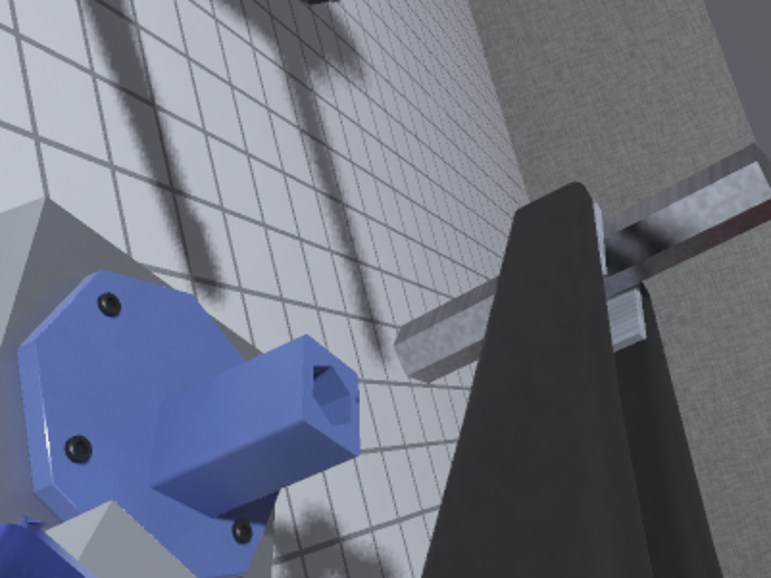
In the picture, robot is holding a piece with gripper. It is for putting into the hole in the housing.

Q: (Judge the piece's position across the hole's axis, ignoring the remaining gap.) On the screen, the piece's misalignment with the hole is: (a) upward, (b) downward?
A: (a) upward
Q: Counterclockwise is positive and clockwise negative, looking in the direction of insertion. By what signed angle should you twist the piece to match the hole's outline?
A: +20°
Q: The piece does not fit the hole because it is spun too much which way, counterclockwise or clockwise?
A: clockwise
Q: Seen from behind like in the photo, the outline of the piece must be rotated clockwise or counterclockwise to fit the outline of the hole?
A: counterclockwise
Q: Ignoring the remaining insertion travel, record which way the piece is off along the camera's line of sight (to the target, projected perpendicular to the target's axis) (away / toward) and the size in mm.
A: Toward, 1 mm
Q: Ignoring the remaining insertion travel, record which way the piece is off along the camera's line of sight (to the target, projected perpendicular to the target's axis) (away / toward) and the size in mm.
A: Toward, 1 mm
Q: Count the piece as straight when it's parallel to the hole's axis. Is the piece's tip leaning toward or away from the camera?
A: It's leaning away from the camera.
